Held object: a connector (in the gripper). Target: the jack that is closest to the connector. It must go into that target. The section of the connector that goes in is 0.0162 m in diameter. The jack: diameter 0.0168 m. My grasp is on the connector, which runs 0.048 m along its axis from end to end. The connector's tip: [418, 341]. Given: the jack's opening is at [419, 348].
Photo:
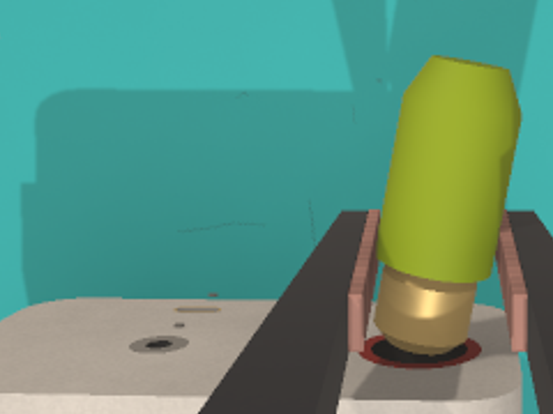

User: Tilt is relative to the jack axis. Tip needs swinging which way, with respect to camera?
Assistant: Toward the camera.
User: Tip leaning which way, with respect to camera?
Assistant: Away from the camera.
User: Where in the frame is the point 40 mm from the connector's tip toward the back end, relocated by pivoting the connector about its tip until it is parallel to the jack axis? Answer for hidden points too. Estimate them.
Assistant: [418, 106]
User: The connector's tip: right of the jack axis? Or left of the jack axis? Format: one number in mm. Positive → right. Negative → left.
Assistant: 0
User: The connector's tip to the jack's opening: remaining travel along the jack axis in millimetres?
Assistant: 2 mm
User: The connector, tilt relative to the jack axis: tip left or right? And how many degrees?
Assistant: left, 10 deg
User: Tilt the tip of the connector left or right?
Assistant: Right
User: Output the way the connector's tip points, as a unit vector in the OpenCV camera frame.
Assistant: [-0.18, 0.98, 0.11]
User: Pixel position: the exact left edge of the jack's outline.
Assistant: [371, 348]
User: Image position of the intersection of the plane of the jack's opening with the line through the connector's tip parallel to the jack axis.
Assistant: [417, 354]
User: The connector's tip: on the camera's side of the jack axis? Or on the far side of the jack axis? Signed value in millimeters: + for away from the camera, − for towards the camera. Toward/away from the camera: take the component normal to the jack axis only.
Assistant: -3
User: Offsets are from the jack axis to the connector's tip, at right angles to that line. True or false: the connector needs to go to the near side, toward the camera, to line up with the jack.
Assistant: False
